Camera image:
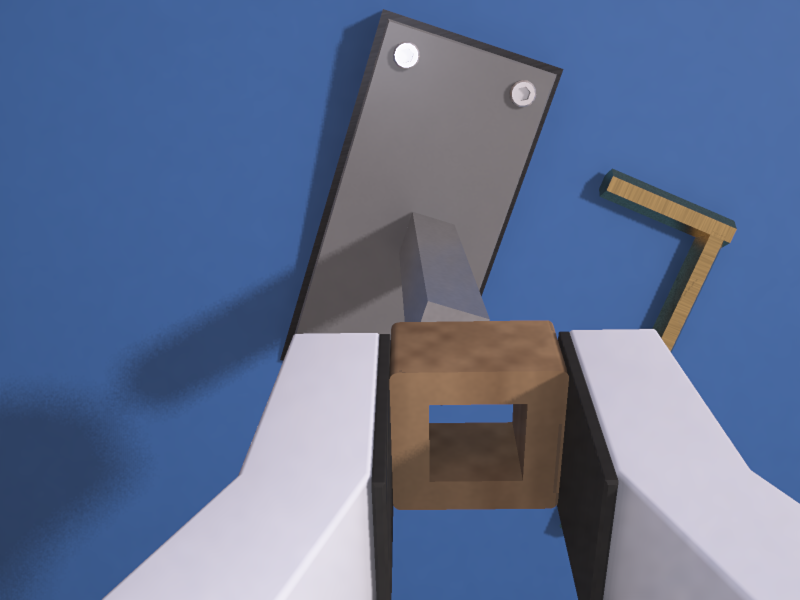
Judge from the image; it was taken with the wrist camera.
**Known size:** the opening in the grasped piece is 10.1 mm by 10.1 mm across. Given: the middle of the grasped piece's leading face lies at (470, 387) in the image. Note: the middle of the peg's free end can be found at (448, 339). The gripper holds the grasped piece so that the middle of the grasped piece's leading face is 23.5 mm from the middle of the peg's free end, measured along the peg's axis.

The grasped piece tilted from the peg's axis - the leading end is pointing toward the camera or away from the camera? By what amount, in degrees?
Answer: toward, 10 degrees
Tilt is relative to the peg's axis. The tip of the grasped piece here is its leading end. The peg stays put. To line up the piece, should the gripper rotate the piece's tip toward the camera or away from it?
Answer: Rotate the tip 10° away from the camera.
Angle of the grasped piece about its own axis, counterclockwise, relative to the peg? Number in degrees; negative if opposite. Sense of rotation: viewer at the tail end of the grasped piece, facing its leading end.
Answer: +19
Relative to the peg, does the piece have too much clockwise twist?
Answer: No.
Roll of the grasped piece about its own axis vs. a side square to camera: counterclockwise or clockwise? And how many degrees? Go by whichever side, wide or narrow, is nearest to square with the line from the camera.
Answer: clockwise, 7 degrees
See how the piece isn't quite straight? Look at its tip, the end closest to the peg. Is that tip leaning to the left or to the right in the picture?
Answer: Right
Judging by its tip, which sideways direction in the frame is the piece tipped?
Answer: Right
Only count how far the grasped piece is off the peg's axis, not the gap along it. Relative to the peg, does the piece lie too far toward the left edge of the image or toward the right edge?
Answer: It lies too far toward the right edge.
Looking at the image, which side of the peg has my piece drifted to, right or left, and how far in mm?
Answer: Right, 1.4 mm
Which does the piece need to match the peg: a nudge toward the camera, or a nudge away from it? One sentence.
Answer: It needs a nudge away from the camera.
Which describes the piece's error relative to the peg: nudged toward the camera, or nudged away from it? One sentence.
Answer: It's nudged toward the camera.
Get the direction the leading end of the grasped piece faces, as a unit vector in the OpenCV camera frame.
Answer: [0.01, -0.48, 0.88]
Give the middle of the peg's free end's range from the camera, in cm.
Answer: 12.2 cm
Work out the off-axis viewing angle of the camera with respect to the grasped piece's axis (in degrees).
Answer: 34 degrees
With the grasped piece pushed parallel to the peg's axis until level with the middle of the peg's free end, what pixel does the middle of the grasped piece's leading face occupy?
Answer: (453, 320)
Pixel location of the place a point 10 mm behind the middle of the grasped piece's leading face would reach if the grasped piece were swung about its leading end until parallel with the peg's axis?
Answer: (480, 425)
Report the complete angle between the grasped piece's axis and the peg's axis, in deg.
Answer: 11 degrees
